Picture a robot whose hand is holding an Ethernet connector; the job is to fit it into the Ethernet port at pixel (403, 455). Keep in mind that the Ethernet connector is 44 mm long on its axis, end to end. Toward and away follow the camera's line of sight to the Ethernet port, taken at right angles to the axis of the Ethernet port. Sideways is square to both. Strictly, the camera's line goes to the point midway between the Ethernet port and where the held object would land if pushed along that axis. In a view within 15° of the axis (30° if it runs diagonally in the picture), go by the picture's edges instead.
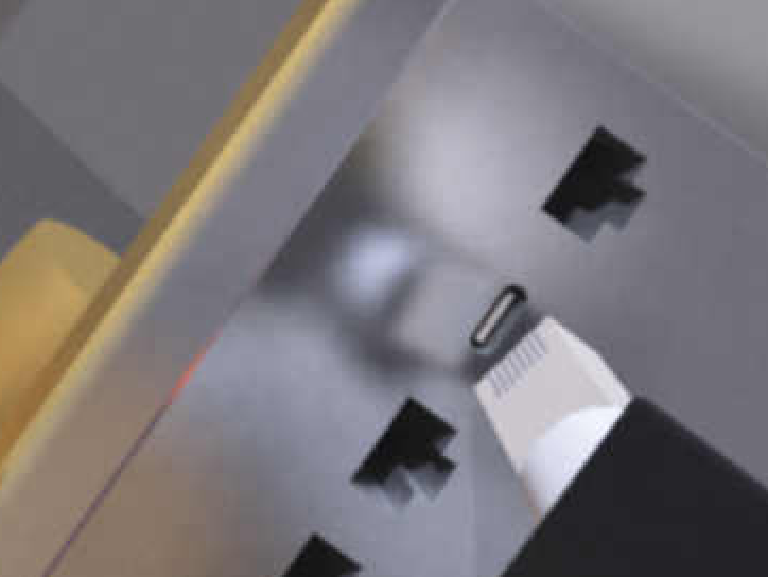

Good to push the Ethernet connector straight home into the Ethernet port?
No. Swing the Ethernet connector's rear end 13° right, pivoting on its leading end. Shift the Ethernet connector 17 mm left. Then slide it straight in.

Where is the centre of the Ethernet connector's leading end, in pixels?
(533, 369)

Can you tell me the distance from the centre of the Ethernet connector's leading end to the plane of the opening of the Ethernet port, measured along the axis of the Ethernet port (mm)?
3

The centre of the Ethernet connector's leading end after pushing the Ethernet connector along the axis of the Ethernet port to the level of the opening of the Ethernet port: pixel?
(517, 355)

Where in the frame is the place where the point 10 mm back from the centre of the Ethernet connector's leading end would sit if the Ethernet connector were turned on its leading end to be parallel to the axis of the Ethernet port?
(592, 419)
